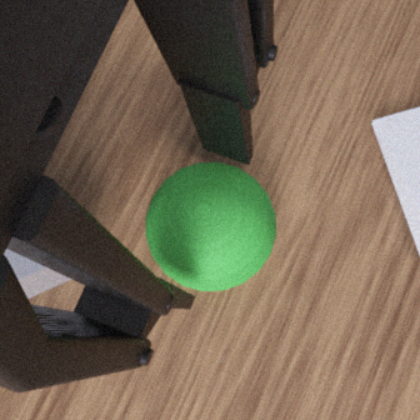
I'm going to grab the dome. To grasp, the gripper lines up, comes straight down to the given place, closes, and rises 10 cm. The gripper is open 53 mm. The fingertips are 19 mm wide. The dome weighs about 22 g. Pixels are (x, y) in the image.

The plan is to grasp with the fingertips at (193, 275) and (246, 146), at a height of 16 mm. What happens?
It slips out of the fingers as they lift.
